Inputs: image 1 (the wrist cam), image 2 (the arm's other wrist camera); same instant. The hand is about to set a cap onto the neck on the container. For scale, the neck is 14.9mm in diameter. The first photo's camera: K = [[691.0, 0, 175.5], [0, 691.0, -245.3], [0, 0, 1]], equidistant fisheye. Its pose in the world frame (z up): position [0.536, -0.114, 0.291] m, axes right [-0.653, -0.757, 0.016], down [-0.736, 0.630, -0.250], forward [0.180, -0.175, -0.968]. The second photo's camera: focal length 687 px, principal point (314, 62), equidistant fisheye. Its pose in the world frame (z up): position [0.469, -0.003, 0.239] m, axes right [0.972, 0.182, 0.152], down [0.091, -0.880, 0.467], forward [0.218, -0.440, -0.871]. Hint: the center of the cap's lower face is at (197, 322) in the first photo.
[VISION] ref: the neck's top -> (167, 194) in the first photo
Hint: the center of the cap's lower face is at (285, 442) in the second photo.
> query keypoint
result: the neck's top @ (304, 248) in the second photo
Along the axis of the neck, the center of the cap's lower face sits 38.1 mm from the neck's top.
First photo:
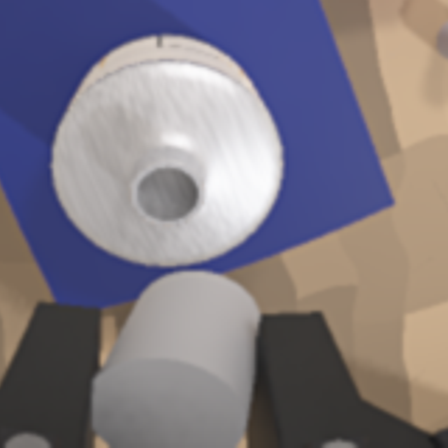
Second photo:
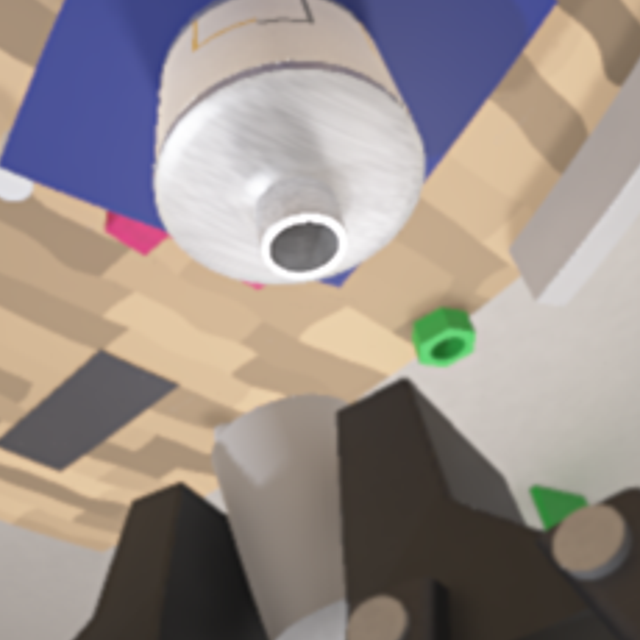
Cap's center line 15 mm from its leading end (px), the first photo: (180, 372)
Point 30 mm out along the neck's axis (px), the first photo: (168, 260)
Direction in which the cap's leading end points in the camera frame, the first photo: [0.17, 0.29, 0.94]
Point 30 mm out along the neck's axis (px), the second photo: (336, 395)
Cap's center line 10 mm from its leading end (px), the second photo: (312, 506)
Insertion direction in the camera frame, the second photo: [-0.15, -0.47, 0.87]
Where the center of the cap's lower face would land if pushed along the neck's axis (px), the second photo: (256, 239)
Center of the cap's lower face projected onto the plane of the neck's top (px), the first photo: (189, 225)
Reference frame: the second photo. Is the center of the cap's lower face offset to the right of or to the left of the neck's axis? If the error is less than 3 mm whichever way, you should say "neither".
Left
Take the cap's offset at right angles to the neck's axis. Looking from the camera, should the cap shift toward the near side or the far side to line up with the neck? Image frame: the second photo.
Far side
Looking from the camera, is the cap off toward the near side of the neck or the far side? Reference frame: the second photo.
Near side
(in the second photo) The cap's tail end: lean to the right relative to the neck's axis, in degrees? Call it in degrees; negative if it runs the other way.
11
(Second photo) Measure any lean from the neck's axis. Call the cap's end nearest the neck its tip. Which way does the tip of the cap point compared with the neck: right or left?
Left
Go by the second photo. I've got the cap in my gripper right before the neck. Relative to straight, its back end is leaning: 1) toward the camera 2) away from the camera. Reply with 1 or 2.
1
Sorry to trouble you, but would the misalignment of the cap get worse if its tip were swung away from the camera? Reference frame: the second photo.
Yes
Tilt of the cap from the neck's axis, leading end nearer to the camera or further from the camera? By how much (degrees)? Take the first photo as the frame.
3° further
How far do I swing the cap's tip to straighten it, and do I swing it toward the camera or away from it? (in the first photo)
3°, toward the camera
